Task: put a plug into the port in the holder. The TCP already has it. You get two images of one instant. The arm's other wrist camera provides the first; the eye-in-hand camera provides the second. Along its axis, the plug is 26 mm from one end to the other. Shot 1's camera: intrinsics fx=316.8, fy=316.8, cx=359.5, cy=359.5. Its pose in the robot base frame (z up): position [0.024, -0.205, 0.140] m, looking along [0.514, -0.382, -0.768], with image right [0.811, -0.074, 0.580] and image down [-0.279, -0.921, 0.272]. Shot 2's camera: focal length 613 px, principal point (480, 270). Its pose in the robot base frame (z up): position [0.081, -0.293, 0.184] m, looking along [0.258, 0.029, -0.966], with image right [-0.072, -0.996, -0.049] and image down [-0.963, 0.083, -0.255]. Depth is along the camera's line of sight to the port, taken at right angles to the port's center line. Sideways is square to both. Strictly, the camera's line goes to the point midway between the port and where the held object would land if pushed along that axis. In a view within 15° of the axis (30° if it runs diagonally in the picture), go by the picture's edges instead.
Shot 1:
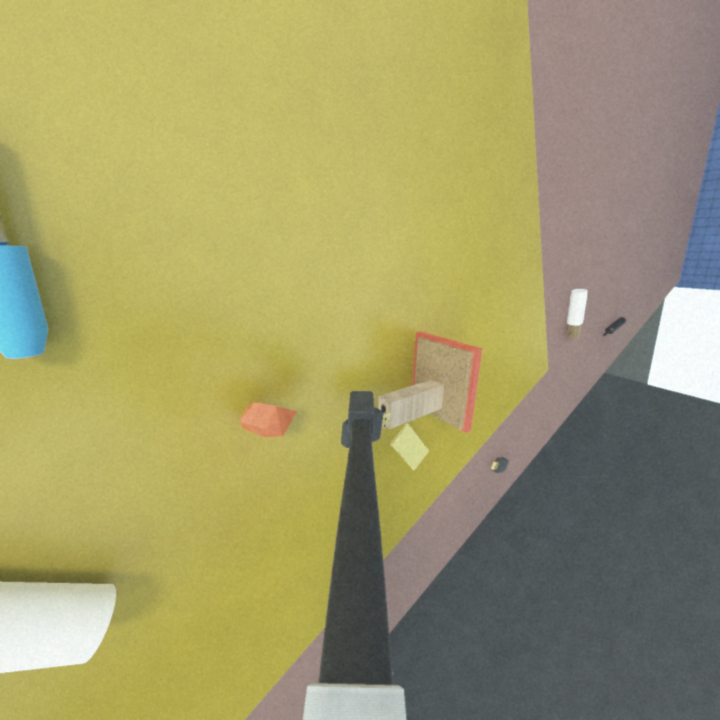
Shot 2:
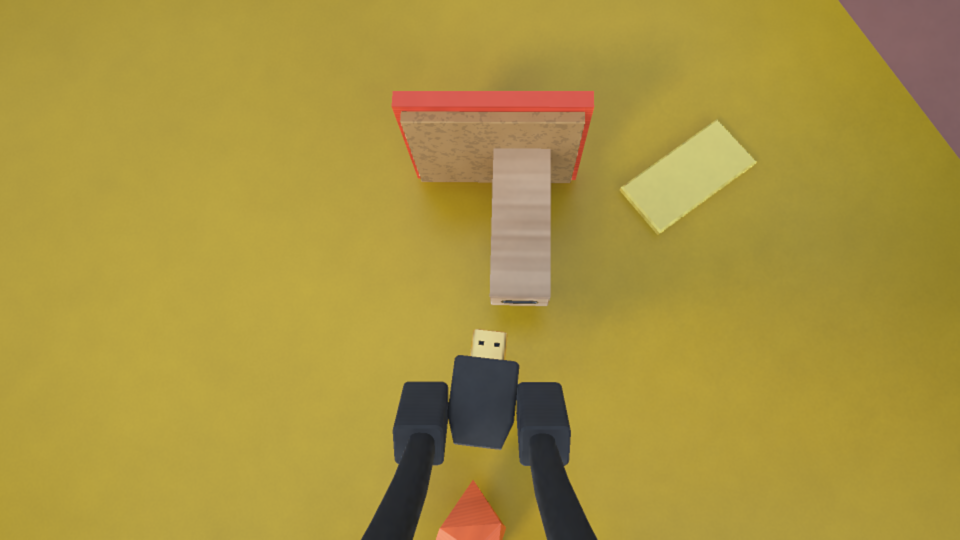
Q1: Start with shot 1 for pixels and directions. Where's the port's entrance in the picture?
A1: (383, 412)
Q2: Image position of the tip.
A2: (388, 419)
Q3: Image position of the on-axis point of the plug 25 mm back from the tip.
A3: (347, 434)
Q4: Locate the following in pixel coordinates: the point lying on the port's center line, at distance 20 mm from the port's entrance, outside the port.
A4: (352, 423)
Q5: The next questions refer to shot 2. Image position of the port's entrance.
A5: (519, 302)
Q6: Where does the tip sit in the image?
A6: (490, 331)
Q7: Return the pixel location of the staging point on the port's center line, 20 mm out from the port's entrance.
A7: (518, 378)
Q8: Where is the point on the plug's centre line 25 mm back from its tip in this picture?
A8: (478, 440)
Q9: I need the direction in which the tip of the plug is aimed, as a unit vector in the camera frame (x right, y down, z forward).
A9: [0.12, -0.93, 0.34]
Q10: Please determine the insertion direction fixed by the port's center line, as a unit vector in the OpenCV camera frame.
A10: [0.03, -0.97, 0.25]
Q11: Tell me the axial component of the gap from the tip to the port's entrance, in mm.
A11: 10.5 mm
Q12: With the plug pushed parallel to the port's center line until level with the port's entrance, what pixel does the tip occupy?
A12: (491, 288)
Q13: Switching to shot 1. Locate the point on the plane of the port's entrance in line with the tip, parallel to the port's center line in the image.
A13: (404, 413)
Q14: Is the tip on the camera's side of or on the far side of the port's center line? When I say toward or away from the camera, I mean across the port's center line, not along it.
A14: Camera's side
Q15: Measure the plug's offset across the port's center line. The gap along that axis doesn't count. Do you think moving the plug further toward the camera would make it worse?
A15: Yes
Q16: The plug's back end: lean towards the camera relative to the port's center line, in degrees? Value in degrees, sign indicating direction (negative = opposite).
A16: 7
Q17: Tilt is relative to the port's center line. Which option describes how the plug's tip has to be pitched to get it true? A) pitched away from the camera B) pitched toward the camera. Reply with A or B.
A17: B
